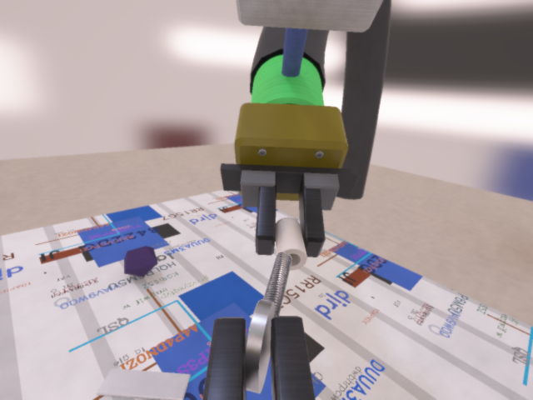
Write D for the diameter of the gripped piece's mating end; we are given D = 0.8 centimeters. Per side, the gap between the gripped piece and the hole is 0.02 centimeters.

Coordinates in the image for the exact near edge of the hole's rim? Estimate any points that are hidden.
(291, 253)
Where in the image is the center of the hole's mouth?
(292, 260)
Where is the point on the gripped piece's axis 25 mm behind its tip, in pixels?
(273, 297)
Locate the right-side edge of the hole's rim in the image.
(300, 258)
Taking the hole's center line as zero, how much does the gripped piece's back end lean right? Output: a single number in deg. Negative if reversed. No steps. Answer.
-15
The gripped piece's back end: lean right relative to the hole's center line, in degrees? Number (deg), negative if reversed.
-15
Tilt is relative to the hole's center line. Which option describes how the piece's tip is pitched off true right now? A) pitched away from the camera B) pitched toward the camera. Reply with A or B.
A
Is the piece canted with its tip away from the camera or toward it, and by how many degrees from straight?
Tip away from the camera, 4°
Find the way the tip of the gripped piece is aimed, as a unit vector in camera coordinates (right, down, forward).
[0.24, -0.48, 0.84]
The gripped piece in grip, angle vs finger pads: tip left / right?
Right
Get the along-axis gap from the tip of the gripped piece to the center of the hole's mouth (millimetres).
2.9
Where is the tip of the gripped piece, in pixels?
(284, 257)
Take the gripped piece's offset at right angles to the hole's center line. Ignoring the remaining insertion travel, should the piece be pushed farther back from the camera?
Yes.
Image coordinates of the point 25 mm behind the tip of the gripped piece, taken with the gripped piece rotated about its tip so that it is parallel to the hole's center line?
(289, 300)
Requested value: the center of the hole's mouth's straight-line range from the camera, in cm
14.2 cm
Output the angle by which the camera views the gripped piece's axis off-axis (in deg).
42
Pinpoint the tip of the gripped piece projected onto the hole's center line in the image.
(292, 264)
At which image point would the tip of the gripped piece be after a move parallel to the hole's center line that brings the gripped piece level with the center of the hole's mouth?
(283, 253)
